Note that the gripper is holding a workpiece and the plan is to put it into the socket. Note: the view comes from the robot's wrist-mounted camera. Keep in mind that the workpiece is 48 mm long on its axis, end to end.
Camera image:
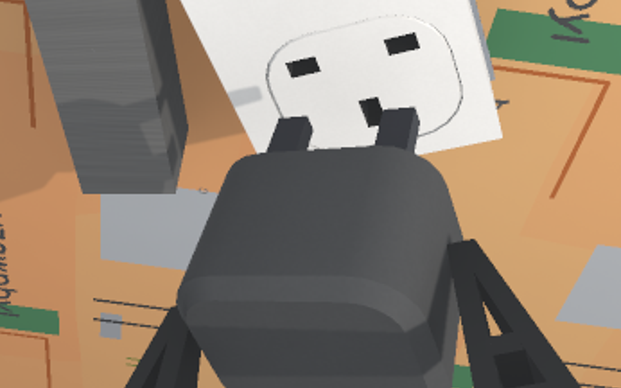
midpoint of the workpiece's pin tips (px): [361, 153]
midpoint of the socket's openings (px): [363, 88]
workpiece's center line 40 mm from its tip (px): [317, 318]
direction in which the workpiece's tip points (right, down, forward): [0.28, -0.60, 0.75]
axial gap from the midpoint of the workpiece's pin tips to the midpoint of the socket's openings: 19.6 mm
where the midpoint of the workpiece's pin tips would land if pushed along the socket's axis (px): [358, 90]
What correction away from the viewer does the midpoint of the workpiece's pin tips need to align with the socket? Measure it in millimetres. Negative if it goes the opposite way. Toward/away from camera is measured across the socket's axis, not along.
-0.7
